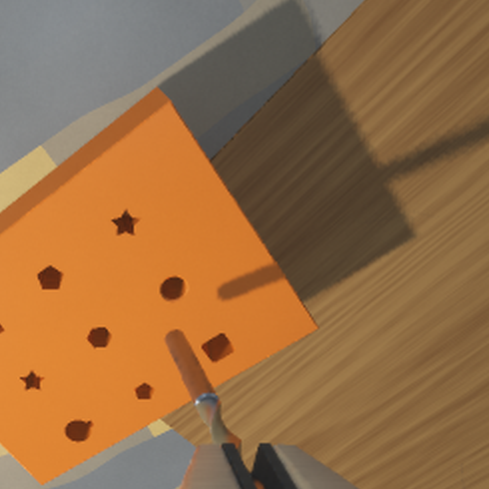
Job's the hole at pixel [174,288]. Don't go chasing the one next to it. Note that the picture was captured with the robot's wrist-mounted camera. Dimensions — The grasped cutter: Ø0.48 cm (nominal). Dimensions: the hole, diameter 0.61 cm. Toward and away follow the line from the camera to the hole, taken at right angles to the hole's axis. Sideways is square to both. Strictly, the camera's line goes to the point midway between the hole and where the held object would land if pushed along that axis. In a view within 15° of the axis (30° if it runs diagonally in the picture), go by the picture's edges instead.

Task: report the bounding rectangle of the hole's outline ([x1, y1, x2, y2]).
[161, 277, 186, 300]
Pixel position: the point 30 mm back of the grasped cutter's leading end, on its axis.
(209,408)
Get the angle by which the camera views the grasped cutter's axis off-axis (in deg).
31 degrees
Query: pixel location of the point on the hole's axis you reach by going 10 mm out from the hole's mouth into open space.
(179,305)
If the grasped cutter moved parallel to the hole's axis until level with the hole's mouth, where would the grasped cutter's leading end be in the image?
(168,316)
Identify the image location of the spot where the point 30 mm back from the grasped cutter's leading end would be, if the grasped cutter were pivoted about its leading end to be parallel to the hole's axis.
(195,408)
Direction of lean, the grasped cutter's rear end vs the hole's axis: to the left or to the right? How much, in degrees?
right, 5 degrees
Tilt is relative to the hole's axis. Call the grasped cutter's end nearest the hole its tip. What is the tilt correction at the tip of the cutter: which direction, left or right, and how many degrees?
Right, 5°
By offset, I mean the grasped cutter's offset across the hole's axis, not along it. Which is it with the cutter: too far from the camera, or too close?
Too far from the camera, 6.9 mm.
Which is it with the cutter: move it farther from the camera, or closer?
Move it closer to the camera, 6.9 mm.
